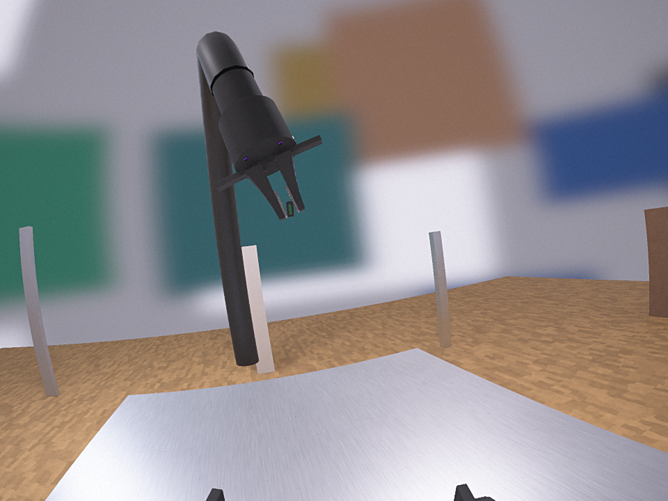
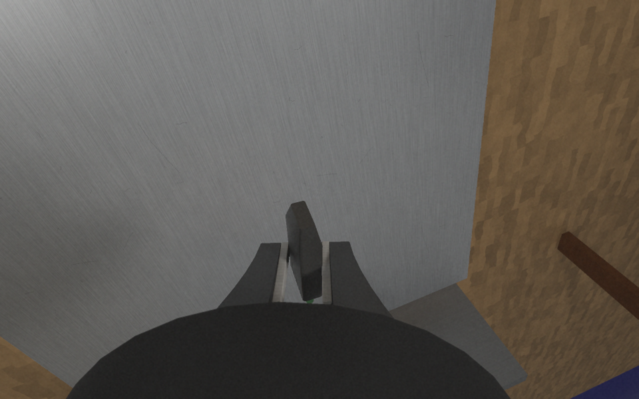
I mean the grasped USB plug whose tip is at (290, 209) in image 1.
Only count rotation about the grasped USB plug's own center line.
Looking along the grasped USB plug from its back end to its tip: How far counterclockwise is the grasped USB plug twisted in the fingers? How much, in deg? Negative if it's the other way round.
18.2

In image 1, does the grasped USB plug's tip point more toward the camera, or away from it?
Toward

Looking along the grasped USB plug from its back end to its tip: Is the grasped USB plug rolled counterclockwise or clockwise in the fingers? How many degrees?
Counterclockwise, 18.2°
